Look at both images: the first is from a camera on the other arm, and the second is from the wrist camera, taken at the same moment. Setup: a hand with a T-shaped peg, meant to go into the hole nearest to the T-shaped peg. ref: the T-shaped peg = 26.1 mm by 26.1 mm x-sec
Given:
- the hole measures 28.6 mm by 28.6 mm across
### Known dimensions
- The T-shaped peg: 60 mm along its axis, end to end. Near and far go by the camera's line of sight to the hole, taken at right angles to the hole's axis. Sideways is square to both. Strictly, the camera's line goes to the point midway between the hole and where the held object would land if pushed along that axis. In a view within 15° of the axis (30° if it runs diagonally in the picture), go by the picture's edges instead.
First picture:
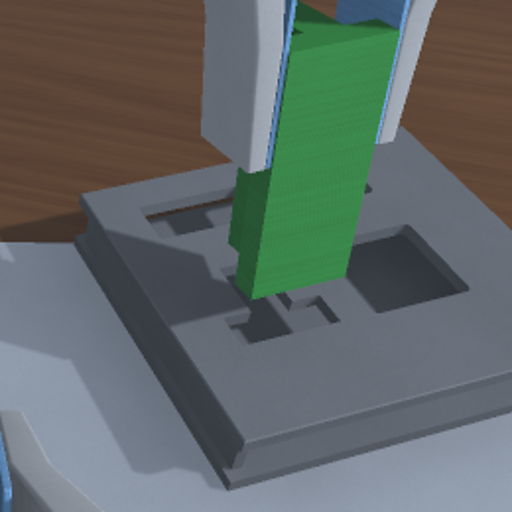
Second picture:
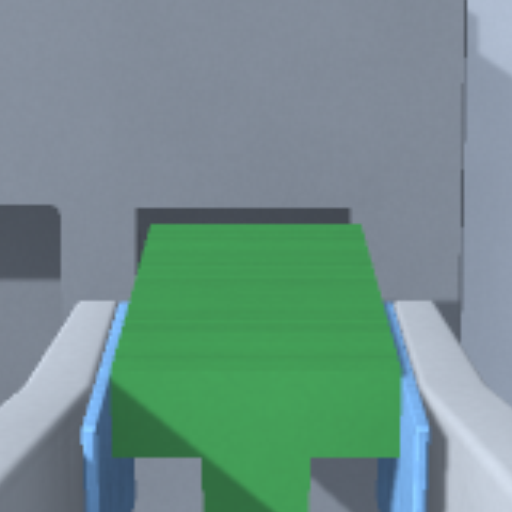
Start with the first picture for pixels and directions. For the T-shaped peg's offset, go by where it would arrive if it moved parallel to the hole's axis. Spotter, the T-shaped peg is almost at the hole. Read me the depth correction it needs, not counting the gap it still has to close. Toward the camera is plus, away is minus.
-1 mm
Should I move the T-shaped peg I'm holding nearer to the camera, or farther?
I should move it farther.
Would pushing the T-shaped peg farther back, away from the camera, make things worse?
No
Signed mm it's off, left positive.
1 mm
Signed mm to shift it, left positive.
-1 mm
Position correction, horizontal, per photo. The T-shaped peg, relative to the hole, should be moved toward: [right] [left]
Right
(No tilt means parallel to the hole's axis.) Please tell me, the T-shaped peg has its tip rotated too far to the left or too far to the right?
Too far to the right.
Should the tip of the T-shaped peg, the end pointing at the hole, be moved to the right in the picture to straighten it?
No
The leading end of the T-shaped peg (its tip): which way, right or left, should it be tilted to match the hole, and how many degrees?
Left, 7°
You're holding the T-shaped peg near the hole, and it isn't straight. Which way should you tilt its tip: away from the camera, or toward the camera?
away
